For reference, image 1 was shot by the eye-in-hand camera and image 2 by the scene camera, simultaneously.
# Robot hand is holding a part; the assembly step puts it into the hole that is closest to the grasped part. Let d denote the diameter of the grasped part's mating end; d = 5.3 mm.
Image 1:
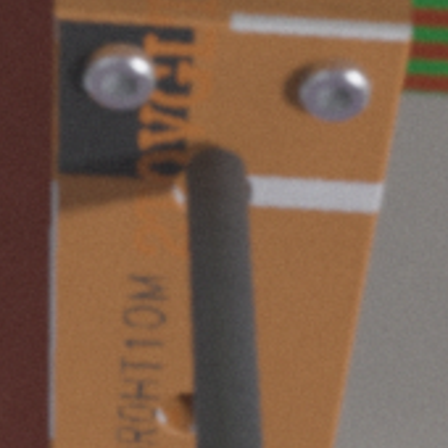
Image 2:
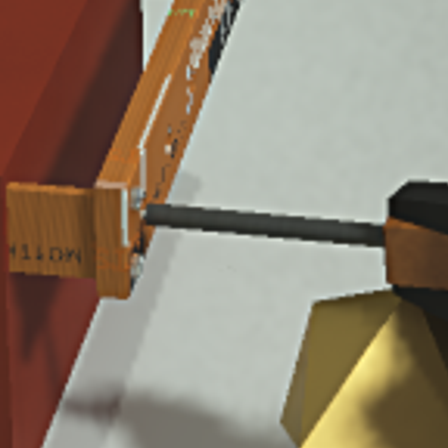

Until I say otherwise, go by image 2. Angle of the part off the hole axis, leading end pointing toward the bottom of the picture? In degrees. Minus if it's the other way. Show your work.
Leading end at (147, 214)
50 mm back along its center line: (363, 234)
If it were straight, that would be at (367, 232)
The difference has a component of 2.0 px toward the bottom of the picture
At about 4.49 px/mm, that's 2.0 / 4.49 = 0.4 mm
Its back end leans asin(0.4 / 50) = 0° that way
So: 0
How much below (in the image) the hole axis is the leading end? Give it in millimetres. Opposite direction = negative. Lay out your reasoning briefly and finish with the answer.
Leading end at (147, 214), hole at (144, 205)
Gap along the axis ≈ 1.5 mm
Pushed straight in, it lands at (140, 213)
Its miss has a component of 8.7 px toward the bottom of the picture
Scale that way ≈ 4.4 px/mm
Offset = 8.7 / 4.4 = 2.0 mm
So: 2.0
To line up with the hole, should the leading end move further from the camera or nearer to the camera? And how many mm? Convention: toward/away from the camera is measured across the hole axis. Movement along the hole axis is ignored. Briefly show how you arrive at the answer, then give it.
Image 2: leading end at (147, 214), hole at (144, 205)
Image 1: leading end at (215, 172), hole at (212, 191)
Let g be the gap along the axis, d the offset away from image 2's camera, and s the offset downward in image 2
s ≈ 2.0 mm
In image 2 it looks 0.9 mm out along the axis: 0.98 g + 0.17 d = 0.9
In image 1 it looks 0.2 mm across the axis (right is positive): -0.55 d - 0.84 s = 0.2
Solving: g = 1.5 mm, d = -3.4 mm
So: 3.4 mm further
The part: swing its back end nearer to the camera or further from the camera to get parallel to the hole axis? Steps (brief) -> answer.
If it were straight, the part would be seen about 80° from end-on
It's seen about 74° from end-on
Its back end leans 80 - 74 = 6° nearer to the camera, so its leading end points further from the camera
So: Further
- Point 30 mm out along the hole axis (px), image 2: (274, 216)
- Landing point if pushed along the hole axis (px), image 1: (216, 159)
